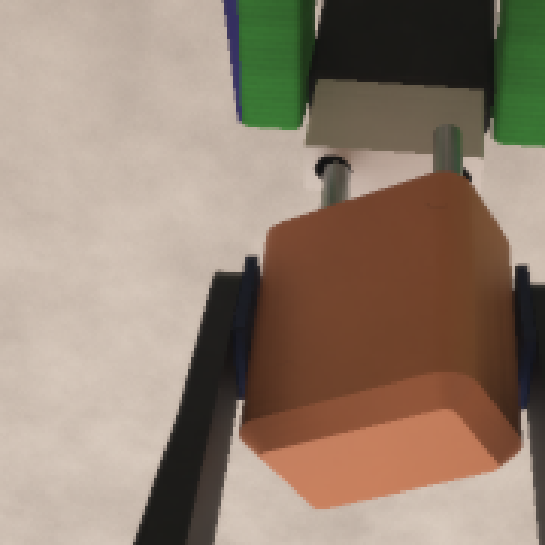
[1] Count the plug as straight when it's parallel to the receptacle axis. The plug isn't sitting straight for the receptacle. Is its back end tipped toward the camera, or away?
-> Away
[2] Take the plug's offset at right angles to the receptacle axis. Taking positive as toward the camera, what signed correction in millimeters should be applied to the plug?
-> -5 mm
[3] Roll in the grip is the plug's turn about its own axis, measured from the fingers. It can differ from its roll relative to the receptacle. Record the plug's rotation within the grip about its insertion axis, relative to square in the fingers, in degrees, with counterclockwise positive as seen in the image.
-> +27°
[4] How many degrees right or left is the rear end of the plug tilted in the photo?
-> 3° right.
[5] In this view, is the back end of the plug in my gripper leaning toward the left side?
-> No
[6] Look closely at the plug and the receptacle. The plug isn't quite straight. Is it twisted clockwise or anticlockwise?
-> anticlockwise
